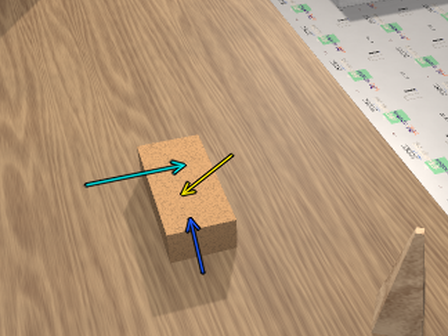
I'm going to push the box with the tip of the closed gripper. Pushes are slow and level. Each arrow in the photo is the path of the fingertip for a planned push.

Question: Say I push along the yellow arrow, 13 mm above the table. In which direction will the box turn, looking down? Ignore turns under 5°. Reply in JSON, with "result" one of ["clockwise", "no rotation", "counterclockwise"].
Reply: {"result": "counterclockwise"}
